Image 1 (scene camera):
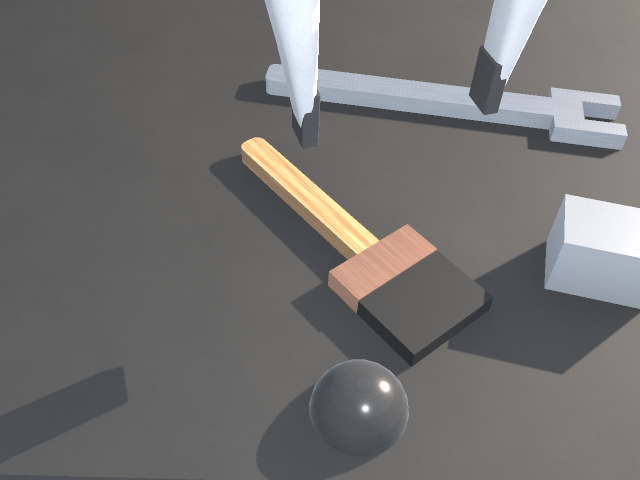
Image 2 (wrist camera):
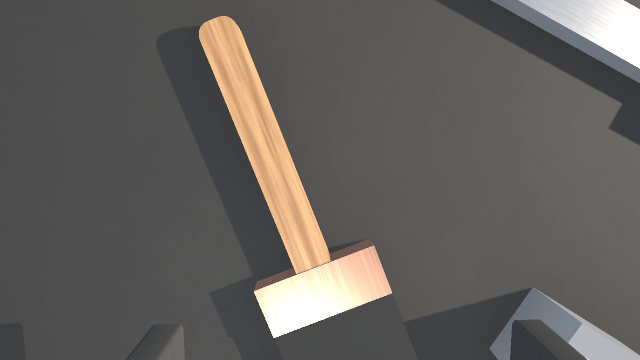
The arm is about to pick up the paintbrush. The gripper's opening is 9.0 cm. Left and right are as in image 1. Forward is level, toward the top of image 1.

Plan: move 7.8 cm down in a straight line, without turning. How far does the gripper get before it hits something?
All the way
